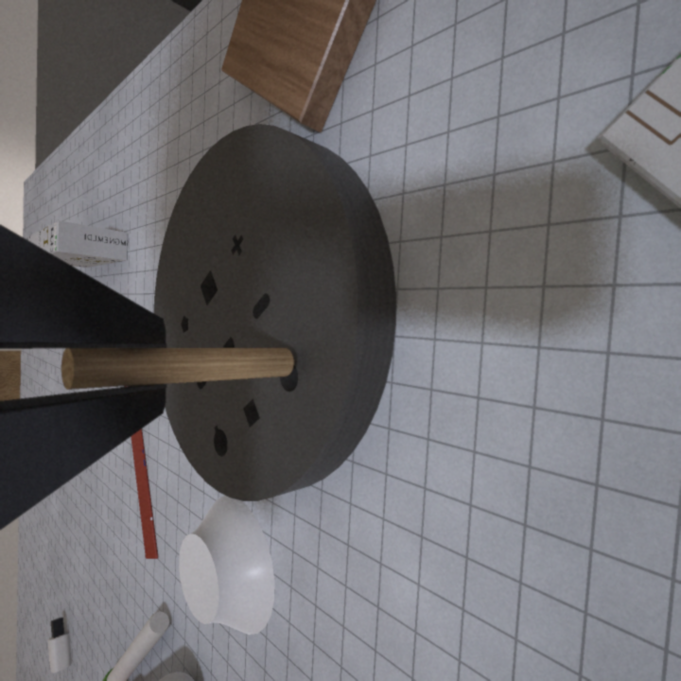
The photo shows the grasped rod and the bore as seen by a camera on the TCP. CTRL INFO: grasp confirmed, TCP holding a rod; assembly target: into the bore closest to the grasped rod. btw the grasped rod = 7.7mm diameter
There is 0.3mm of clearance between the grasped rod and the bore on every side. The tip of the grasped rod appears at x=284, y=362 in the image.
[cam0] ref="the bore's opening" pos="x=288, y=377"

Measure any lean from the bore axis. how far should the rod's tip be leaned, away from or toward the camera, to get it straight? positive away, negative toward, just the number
-2°

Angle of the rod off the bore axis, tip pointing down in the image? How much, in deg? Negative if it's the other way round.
0

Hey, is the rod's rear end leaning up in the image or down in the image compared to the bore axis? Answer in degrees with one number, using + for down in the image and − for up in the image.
0

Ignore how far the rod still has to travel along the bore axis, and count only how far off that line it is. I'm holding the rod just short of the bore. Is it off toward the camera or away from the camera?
It's off toward the camera.

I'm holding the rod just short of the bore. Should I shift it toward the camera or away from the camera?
I should shift it away from the camera.
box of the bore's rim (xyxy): [279, 362, 298, 391]
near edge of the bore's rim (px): x=298, y=376
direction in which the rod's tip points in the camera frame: [0.68, 0.01, 0.73]
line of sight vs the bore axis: 52°

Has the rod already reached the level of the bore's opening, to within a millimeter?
no
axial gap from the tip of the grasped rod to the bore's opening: 3.0 mm
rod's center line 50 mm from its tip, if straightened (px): x=72, y=369
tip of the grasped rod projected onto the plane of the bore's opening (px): x=292, y=361
